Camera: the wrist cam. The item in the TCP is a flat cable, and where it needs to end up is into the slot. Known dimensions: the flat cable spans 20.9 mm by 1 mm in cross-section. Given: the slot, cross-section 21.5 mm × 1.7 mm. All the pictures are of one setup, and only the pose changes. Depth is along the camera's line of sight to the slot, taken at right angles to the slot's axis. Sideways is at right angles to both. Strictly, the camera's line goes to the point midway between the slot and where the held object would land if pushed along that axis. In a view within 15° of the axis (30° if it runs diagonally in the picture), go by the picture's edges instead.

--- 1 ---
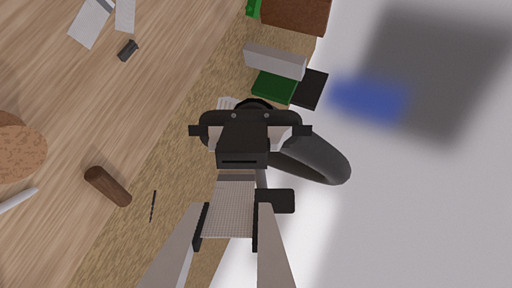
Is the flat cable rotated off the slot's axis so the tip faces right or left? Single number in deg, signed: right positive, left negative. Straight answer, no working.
0
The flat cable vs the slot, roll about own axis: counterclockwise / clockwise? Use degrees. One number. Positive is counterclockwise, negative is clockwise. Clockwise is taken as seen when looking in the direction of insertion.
0
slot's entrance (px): (239, 162)

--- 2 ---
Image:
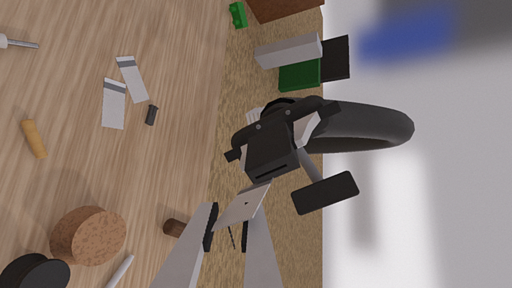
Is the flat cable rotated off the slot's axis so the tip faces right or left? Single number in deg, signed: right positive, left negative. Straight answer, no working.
12
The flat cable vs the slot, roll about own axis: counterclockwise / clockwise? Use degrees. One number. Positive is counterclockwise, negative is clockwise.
-1
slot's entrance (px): (270, 171)

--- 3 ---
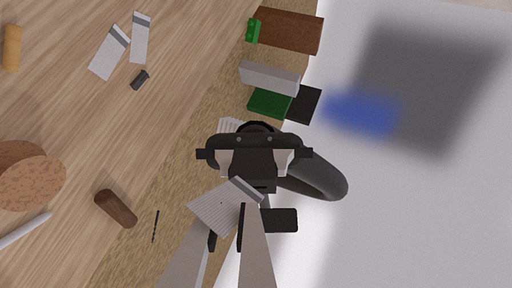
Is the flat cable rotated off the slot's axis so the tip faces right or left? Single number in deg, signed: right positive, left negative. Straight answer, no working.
23
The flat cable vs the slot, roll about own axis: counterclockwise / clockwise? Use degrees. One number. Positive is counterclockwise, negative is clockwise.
-29
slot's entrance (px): (250, 187)

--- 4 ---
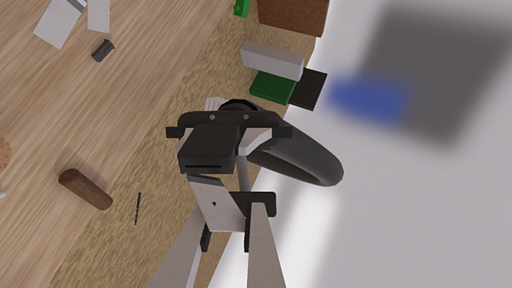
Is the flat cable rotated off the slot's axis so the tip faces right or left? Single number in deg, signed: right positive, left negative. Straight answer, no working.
-24
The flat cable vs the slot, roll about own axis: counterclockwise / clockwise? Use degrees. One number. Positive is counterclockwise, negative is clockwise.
-28
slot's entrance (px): (202, 166)

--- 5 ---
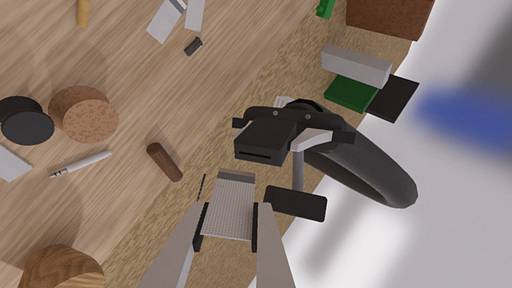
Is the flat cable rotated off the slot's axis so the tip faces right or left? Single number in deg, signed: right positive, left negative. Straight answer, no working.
-16
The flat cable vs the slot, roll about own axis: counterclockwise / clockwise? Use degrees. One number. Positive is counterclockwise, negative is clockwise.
-11
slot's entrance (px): (254, 155)
